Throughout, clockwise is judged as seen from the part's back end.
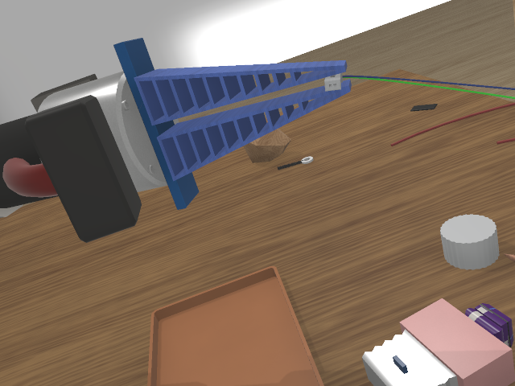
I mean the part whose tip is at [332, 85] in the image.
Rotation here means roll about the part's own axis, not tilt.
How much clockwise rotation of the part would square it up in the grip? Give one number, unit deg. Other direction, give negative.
8
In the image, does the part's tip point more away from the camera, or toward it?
toward
